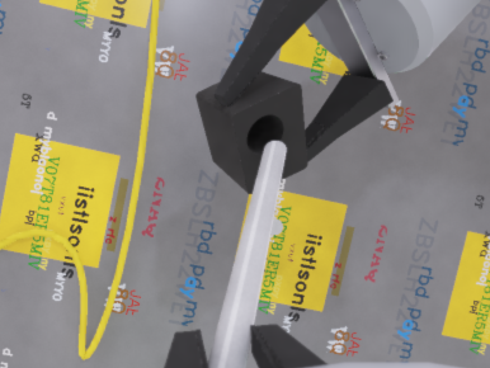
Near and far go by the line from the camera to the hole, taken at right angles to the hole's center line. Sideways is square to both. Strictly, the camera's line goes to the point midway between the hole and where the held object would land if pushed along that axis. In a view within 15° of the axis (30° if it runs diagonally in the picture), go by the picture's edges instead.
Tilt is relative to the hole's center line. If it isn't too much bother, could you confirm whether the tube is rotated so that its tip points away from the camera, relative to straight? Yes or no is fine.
Yes

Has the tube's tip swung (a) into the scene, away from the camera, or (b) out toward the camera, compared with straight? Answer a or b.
a

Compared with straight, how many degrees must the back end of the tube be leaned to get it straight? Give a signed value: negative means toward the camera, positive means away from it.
+26°

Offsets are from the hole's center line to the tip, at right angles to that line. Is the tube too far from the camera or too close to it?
Too far from the camera, by 7.2 mm.

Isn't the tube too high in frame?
No

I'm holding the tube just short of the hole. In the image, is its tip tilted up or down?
Up

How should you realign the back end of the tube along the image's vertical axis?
Tilt it up

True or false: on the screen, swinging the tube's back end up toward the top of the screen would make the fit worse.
False
